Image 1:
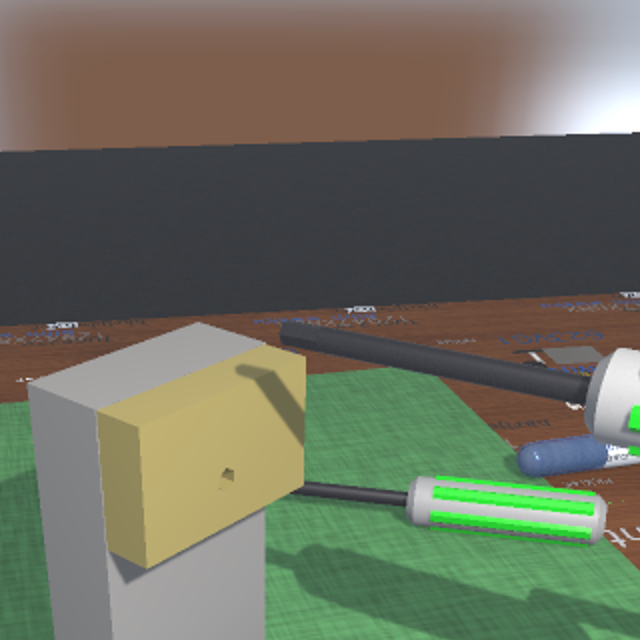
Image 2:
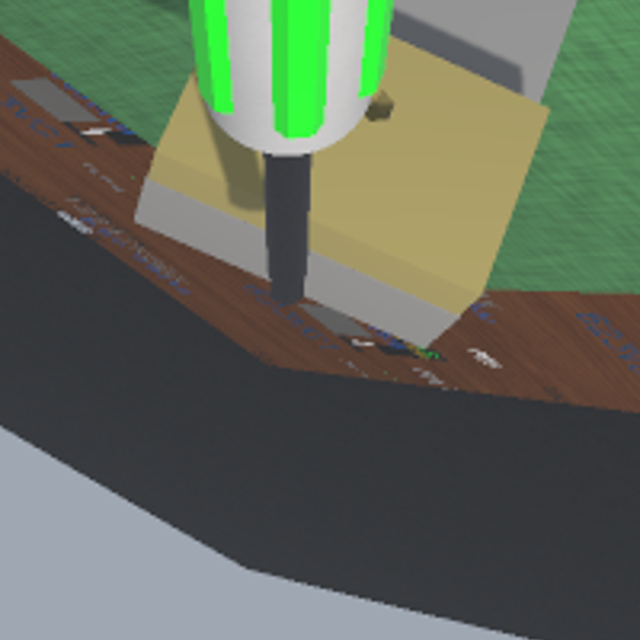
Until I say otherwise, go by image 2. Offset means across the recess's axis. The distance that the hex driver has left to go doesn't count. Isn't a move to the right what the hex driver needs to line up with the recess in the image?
Yes
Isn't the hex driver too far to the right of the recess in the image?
No
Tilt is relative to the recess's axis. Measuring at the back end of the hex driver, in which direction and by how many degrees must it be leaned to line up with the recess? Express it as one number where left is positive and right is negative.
-10°
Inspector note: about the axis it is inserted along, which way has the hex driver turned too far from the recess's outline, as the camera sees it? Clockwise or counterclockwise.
counterclockwise
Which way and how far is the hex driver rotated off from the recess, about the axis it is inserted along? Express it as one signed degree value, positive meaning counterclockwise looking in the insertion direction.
+22°
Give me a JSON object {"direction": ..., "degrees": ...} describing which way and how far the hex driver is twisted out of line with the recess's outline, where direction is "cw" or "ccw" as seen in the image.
{"direction": "ccw", "degrees": 22}
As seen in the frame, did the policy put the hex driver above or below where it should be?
Below
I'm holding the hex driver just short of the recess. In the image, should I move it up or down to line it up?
up
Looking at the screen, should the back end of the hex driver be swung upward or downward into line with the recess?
downward
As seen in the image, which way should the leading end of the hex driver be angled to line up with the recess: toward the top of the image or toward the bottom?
top
